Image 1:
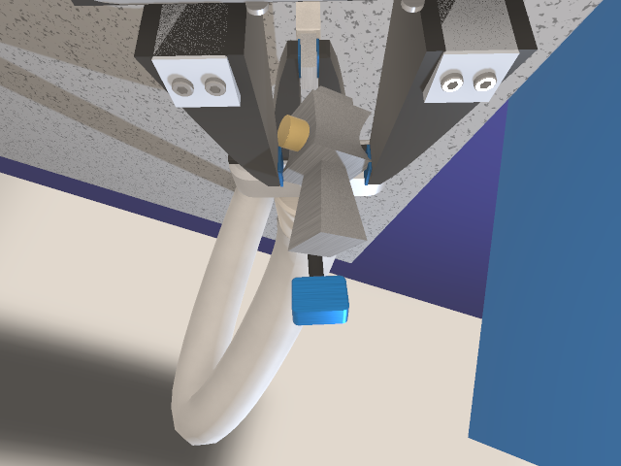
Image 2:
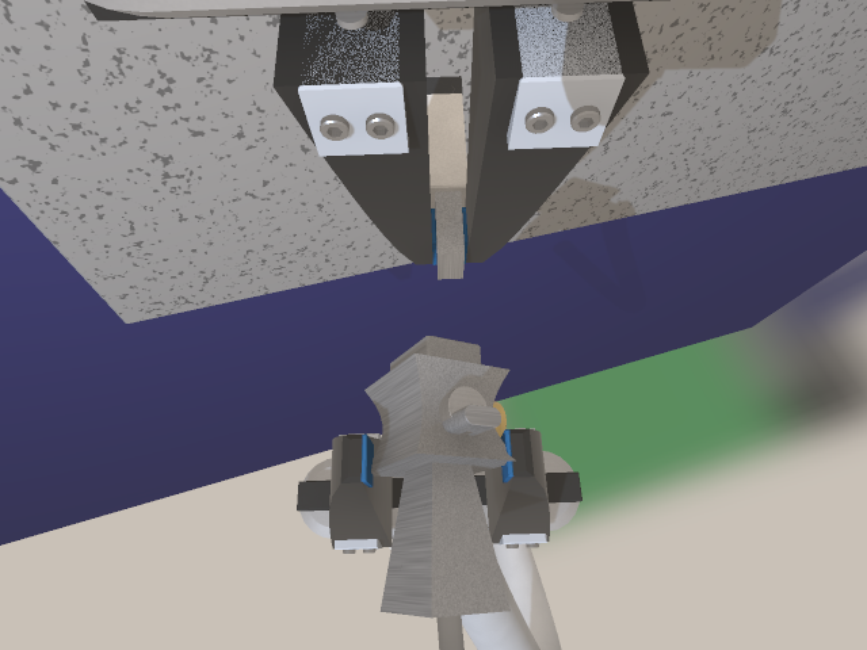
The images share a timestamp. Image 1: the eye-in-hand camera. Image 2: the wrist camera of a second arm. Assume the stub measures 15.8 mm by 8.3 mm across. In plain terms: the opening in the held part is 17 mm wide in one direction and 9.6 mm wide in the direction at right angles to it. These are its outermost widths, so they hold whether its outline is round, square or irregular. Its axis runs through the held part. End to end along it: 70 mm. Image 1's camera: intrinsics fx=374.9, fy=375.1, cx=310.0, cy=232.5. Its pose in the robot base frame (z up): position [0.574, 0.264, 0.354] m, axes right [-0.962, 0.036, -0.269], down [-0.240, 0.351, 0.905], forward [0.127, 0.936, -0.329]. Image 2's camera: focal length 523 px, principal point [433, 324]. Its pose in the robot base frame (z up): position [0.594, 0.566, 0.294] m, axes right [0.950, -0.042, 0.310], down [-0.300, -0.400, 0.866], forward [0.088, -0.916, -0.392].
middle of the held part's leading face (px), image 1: [322, 107]
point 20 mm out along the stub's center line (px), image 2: [453, 324]
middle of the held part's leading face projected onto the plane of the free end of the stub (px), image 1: [321, 65]
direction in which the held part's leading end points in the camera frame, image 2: [-0.03, -0.91, 0.42]
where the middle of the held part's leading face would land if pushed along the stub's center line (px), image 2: [430, 280]
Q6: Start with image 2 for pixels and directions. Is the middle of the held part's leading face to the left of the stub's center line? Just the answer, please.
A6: yes
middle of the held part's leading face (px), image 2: [433, 354]
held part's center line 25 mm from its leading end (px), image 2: [436, 434]
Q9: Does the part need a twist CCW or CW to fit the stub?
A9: It needs a 30° twist CCW.
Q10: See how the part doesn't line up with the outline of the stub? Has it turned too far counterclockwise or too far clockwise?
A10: clockwise
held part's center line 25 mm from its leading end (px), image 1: [323, 152]
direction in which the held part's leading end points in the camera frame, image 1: [-0.01, -0.94, 0.33]
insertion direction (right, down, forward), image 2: [-0.03, -0.92, 0.40]
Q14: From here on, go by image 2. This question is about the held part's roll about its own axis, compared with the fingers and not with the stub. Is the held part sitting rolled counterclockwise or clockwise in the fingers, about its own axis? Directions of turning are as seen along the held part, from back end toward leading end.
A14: clockwise
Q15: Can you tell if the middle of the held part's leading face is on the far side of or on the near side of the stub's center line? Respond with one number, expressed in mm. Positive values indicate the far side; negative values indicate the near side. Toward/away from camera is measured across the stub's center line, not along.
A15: 8.6
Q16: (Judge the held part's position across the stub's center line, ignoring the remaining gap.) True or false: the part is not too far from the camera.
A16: False
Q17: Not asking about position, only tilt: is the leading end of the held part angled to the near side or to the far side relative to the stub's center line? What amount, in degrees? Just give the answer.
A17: 1° to the far side
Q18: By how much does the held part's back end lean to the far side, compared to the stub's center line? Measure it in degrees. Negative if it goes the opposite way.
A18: -1
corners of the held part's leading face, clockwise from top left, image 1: [319, 84], [353, 98], [324, 127], [293, 116]
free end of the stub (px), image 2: [450, 266]
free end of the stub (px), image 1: [309, 78]
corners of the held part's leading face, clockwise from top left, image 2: [388, 364], [427, 334], [481, 345], [438, 371]
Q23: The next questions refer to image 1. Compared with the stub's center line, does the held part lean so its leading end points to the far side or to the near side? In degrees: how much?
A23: 1° to the near side
